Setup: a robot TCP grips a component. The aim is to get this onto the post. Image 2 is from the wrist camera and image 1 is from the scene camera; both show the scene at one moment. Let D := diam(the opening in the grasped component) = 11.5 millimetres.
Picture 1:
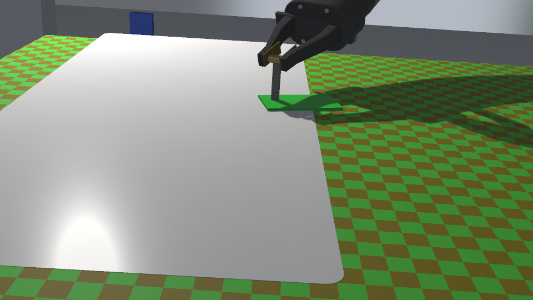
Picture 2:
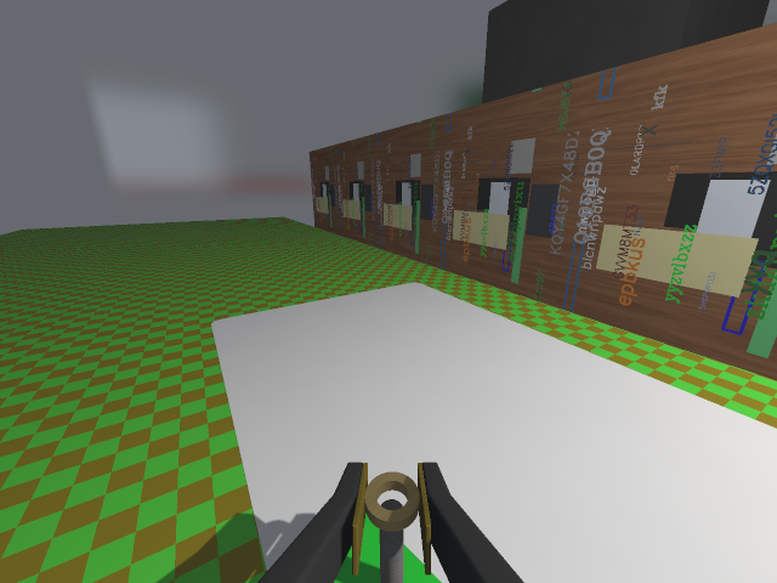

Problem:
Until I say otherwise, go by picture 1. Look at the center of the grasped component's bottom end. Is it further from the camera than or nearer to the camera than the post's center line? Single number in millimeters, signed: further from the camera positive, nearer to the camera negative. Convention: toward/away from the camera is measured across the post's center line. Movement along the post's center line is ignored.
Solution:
-0.5

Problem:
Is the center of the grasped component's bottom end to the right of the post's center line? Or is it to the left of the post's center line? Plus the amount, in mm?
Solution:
left, 0.6 mm

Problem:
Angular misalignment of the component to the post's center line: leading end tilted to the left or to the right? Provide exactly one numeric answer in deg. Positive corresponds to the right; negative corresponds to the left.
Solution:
0
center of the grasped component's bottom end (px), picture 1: x=276, y=61
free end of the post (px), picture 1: x=277, y=63
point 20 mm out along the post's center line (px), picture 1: x=278, y=44
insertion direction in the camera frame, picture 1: [-0.06, 0.93, 0.37]
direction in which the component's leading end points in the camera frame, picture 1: [-0.06, 0.93, 0.37]
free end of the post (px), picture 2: x=391, y=510
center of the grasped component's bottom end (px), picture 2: x=392, y=504
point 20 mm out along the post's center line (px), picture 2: x=391, y=467
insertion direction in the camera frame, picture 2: [0.00, 0.95, 0.30]
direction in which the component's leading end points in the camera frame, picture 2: [0.00, 0.95, 0.30]
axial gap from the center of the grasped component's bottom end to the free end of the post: 2.0 mm
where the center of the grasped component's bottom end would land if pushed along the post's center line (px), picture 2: x=392, y=508
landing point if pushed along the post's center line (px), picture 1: x=276, y=63
